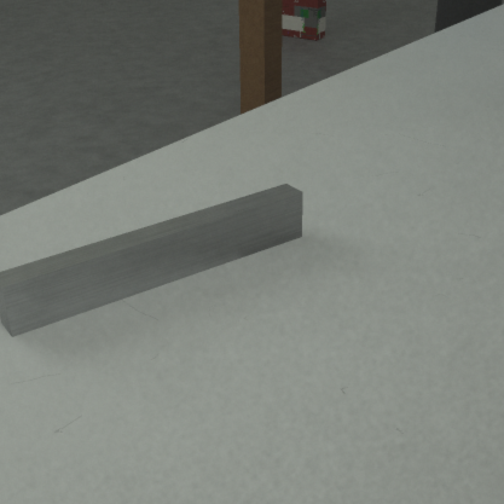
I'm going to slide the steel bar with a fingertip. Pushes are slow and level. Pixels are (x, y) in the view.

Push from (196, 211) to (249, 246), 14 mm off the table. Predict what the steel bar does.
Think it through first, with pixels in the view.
In the view, it goes mostly right.
The center of mass is at (160, 254).
The push's line passes above the center of mass.
Pushing right, above the center of mass, turns it clockwise.
Answer: It slides, and turns clockwise by about 20° (seen from above).
